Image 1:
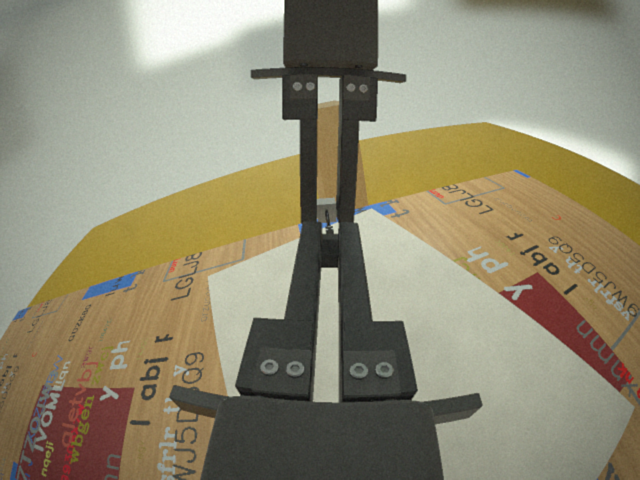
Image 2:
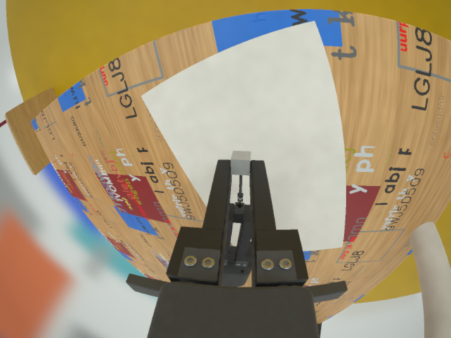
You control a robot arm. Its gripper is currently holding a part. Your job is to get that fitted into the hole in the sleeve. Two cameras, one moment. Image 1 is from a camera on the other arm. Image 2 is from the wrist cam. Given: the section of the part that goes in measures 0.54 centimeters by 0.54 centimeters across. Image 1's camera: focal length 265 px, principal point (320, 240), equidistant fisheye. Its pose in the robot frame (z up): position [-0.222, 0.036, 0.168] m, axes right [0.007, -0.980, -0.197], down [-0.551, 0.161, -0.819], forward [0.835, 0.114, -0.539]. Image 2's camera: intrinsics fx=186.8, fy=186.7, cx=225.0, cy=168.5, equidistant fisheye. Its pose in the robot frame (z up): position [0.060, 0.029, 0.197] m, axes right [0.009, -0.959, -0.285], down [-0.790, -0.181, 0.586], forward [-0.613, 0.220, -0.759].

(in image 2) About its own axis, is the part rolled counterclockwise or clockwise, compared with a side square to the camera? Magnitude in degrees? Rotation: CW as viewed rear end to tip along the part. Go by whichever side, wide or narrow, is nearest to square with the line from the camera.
Hard to tell from this view: probably between 30° clockwise and 29° counterclockwise. I'd look again from closer, or from another side.

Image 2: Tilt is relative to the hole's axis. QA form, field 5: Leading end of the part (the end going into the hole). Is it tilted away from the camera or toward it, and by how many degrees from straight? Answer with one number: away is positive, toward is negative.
-5°

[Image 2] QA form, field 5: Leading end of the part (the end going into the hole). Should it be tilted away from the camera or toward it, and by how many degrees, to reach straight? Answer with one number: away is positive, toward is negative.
5°

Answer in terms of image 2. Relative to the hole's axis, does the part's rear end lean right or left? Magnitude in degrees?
Left, 5°

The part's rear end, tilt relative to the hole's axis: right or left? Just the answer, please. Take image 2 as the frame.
Left

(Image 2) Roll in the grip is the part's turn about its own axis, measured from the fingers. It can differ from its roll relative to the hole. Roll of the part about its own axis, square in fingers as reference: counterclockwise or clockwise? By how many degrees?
Can't tell exactly from this view: somewhere between 12° clockwise and 22° counterclockwise. I'd look again from closer, or from another side.

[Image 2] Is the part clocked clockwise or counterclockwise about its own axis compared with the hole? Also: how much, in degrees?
Hard to tell from this view: probably between 27° clockwise and 7° counterclockwise. I'd look again from closer, or from another side.
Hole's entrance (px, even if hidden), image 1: (330, 239)
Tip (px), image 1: (330, 233)
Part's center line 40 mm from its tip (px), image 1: (326, 211)
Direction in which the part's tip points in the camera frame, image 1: [0.04, 0.46, -0.89]
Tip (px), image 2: (240, 201)
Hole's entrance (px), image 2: (239, 205)
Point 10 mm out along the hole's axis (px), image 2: (240, 198)
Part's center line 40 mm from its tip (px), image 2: (241, 165)
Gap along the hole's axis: 6.9 mm
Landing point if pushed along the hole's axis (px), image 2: (239, 205)
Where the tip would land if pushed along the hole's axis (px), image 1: (329, 238)
